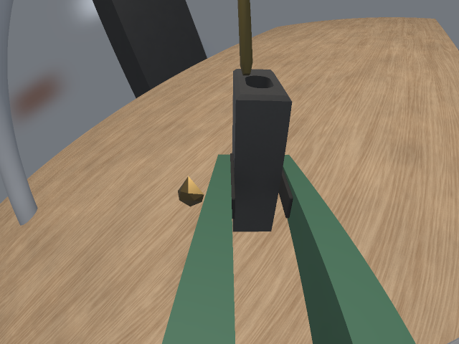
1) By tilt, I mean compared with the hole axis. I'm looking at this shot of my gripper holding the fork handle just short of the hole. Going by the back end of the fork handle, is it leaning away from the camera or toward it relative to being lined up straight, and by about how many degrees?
Away from the camera, 23°
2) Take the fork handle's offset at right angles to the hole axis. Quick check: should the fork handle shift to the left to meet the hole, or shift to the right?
It should shift to the right.
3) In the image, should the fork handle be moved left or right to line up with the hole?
Right
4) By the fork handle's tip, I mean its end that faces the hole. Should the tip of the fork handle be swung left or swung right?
It should be swung left.
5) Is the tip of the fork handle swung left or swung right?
It's swung right.
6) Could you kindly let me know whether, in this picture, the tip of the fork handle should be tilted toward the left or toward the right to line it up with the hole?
The tip should be tilted toward the left.
